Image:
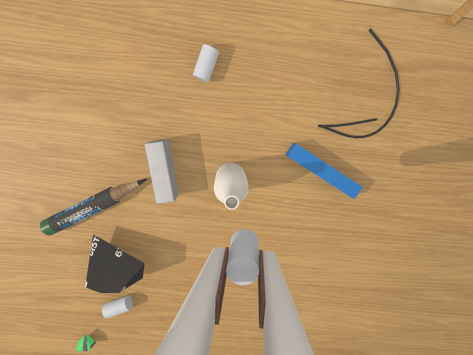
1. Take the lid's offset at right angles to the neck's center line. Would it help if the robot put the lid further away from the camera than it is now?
No
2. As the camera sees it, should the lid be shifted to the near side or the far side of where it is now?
the near side
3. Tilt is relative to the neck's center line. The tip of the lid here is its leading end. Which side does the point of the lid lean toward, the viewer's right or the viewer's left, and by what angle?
The viewer's right, 6°
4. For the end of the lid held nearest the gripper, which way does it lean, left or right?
left
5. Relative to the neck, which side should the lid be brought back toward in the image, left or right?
Left
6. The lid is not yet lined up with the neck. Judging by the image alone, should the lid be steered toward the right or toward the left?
Toward the left
